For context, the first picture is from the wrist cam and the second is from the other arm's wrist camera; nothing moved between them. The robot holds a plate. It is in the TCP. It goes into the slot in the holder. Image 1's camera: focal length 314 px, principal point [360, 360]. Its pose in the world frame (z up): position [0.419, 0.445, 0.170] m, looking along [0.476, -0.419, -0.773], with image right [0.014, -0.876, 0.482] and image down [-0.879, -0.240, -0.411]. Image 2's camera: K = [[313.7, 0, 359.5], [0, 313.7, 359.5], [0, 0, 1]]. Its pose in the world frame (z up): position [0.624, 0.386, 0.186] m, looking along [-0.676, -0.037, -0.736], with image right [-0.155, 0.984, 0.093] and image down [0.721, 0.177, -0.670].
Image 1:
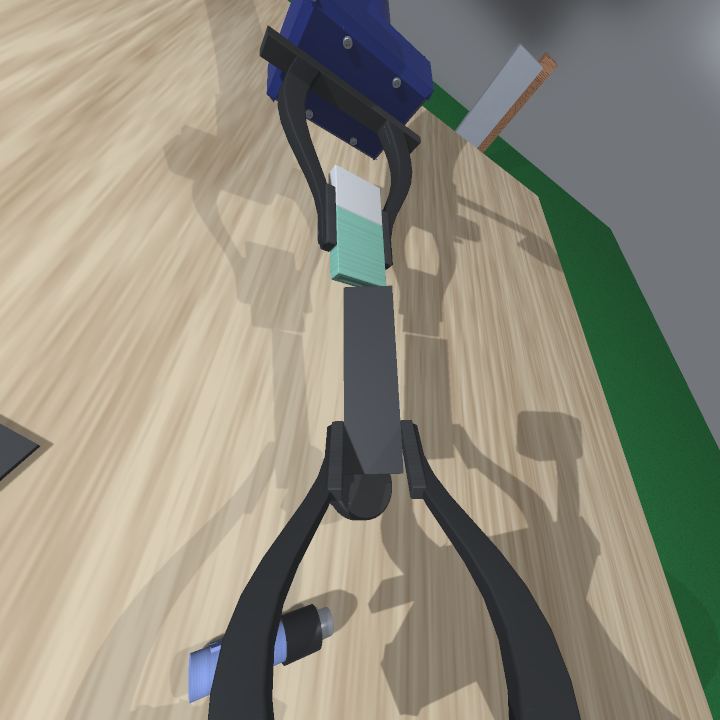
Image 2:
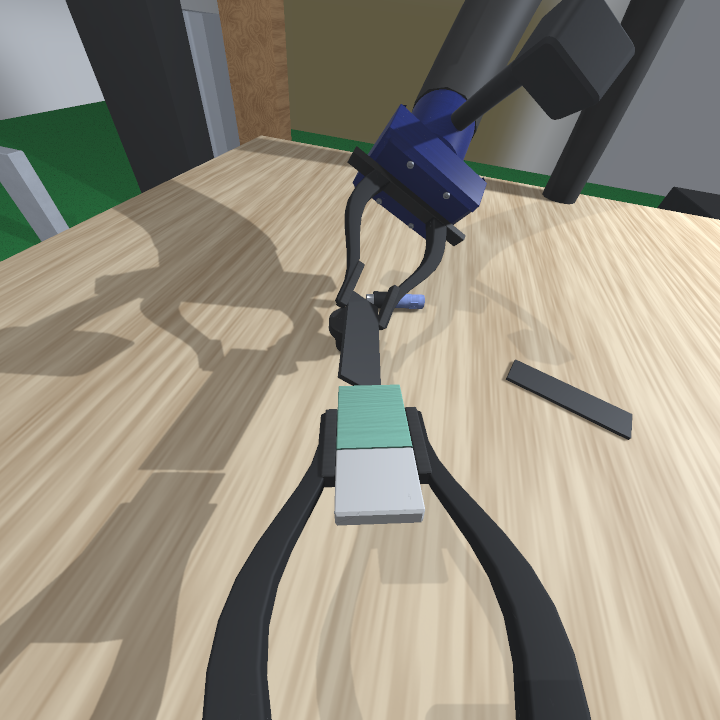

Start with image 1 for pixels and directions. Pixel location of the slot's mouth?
[359, 283]

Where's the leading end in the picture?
[367, 287]

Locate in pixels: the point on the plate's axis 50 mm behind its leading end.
[370, 382]

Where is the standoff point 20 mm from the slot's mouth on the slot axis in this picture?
[361, 320]

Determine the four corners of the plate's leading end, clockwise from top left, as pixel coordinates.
[343, 287], [392, 285], [391, 288], [343, 290]

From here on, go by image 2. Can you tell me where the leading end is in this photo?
[360, 387]

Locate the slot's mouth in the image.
[369, 390]

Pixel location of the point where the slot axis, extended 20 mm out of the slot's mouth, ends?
[367, 366]

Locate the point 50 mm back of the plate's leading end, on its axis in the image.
[361, 330]

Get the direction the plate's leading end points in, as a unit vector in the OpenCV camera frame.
[-0.02, 0.63, -0.77]

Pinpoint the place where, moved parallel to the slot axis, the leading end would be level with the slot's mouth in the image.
[360, 389]

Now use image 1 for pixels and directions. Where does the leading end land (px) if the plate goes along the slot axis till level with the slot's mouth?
[367, 285]

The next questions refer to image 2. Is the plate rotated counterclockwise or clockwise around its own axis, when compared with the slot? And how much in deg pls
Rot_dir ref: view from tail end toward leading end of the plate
Counterclockwise, 37 degrees

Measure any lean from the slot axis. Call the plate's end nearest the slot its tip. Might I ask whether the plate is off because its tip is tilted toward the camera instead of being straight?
No

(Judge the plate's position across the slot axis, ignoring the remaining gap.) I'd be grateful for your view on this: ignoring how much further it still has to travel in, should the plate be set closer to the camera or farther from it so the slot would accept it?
farther

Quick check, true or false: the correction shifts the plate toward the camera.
False

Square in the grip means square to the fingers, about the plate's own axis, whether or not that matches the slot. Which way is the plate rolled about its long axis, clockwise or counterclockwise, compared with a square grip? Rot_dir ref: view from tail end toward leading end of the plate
Counterclockwise

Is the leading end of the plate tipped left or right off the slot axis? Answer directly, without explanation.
Left

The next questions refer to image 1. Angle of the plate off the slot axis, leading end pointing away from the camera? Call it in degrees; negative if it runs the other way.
4

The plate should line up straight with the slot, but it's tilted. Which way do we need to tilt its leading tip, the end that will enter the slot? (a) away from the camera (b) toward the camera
b
